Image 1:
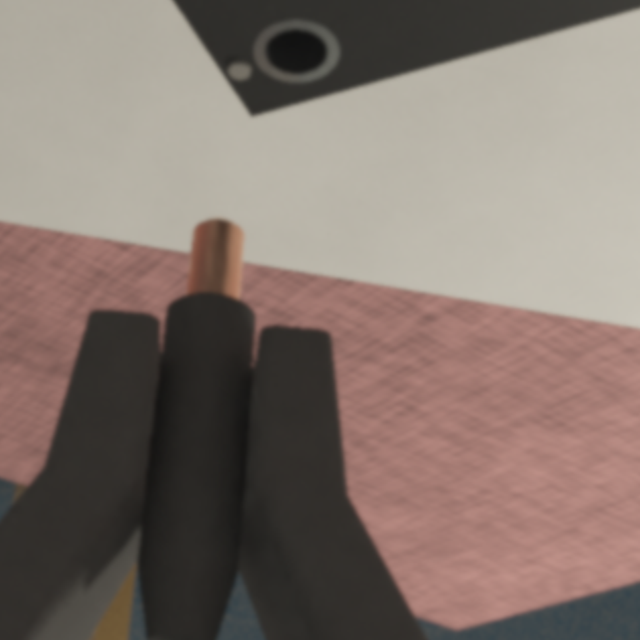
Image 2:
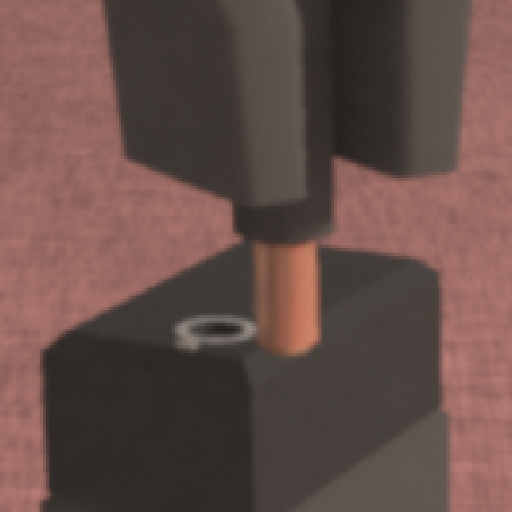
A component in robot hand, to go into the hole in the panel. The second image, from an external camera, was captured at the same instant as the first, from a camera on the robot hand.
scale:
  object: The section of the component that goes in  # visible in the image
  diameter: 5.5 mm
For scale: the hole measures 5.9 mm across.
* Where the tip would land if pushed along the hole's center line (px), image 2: [288, 400]
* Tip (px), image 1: [219, 228]
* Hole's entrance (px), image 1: [296, 51]
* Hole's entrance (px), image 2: [215, 330]
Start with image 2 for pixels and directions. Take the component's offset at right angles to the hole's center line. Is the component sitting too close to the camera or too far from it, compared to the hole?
Too close
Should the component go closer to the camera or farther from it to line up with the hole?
Farther
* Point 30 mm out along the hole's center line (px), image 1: [279, 331]
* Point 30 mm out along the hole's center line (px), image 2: [207, 31]
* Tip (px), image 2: [286, 347]
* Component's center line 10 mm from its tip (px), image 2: [284, 240]
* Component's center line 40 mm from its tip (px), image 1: [185, 591]
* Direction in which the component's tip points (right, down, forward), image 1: [0.09, -0.88, 0.48]
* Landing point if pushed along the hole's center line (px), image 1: [222, 190]
